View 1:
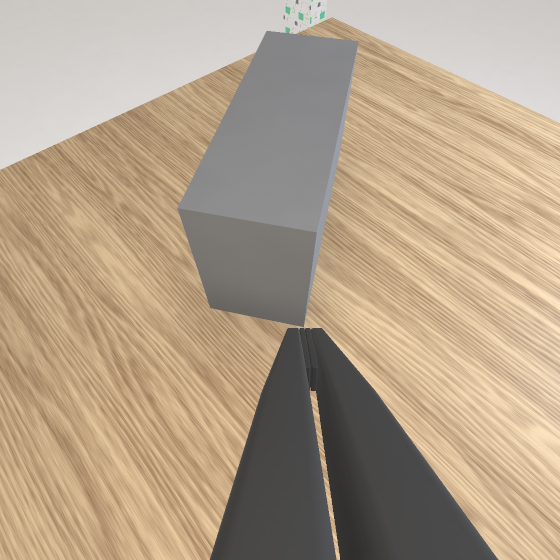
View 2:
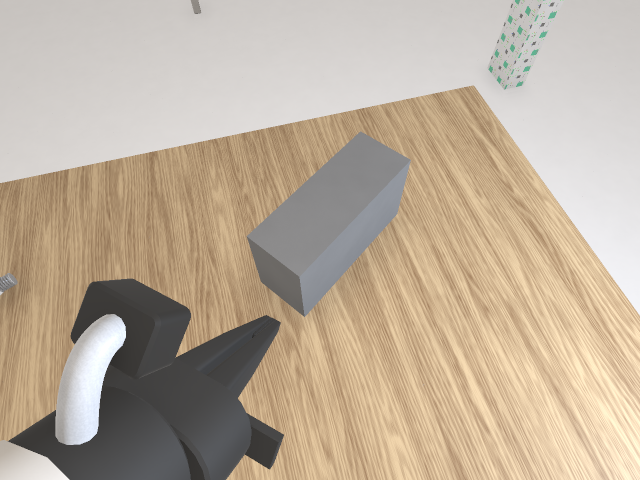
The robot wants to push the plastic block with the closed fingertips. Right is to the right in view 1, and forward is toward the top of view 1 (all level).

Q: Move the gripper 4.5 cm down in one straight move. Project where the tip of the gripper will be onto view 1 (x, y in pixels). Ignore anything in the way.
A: (298, 375)

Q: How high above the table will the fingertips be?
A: 2.3 cm

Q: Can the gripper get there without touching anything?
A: Yes

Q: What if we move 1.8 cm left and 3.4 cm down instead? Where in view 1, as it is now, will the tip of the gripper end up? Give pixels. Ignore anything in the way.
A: (261, 367)

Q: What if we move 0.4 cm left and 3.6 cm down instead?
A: (291, 369)

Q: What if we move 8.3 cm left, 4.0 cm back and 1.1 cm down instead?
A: (68, 455)

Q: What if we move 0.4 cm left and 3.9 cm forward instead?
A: (291, 255)

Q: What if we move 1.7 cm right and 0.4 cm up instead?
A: (351, 333)

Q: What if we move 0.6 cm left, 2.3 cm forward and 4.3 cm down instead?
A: (286, 329)

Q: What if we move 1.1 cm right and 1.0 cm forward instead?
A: (331, 314)

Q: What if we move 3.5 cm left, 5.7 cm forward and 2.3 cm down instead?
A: (229, 253)
